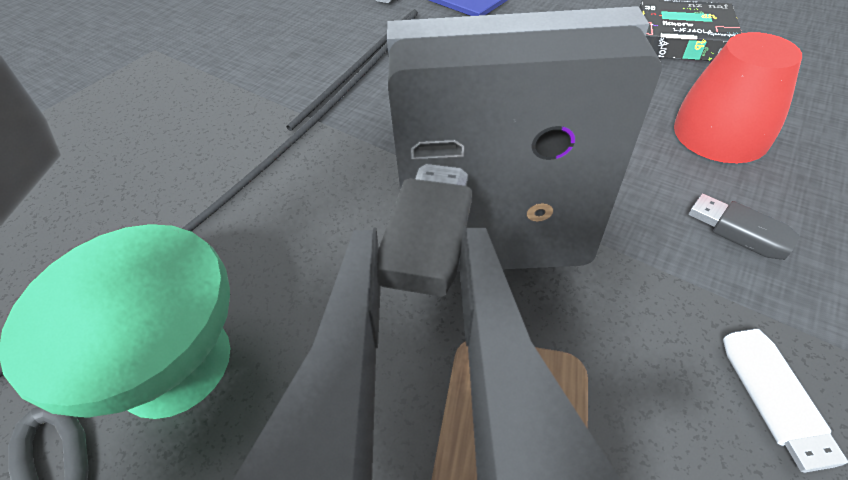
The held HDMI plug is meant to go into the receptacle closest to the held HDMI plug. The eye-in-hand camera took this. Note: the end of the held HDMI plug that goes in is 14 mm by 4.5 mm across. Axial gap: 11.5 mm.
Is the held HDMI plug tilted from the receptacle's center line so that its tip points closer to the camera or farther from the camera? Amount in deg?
farther, 6°
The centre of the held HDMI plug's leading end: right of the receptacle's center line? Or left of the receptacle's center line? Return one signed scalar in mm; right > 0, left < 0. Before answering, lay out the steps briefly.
Tip at x=443, y=172, receptacle at x=437, y=149
Gap along the axis ≈ 11.5 mm
Pushed straight in, it lands at x=441, y=145
Its miss has a component of 4.5 px right
Scale that way ≈ 3.33 px/mm
Offset = 4.5 / 3.33 = 1.4 mm
Answer: 1.4
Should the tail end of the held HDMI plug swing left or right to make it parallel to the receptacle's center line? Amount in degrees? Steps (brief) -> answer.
Tip at x=443, y=172
30 mm back along its center line: x=421, y=246
If it were straight, that would be at x=448, y=255
The difference has a component of 26.4 px left
At about 4.09 px/mm, that's 26.4 / 4.09 = 6.5 mm
Its tail end leans asin(6.5 / 30) = 13° that way, so its tip points right
Answer: right, 13°
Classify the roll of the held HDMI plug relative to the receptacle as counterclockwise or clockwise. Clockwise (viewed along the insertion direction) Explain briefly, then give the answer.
Across its tip, its midline runs from x=419, y=168 to x=467, y=175
Matched to the receptacle, that would run from x=419, y=169 to x=467, y=174
So it's rolled about 2° clockwise
Answer: clockwise
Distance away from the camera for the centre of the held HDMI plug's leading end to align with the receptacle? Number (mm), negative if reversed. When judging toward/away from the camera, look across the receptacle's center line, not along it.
1.4
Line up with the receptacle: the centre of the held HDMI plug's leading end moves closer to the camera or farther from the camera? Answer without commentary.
farther
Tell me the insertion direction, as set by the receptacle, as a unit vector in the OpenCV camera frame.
[-0.02, -0.77, 0.64]
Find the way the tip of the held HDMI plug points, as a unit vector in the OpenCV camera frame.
[0.20, -0.70, 0.68]
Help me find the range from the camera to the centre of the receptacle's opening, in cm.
15.3 cm
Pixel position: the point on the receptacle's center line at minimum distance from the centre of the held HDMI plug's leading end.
x=438, y=175
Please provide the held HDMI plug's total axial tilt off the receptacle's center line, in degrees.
14°
